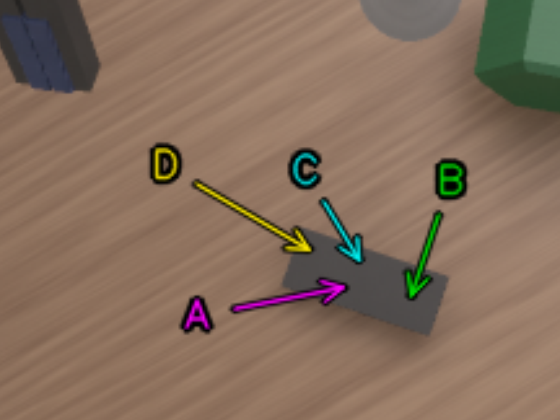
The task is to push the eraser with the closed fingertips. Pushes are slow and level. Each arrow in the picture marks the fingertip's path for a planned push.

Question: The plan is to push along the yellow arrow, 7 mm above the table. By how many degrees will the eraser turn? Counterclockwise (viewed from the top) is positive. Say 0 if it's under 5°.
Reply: 0
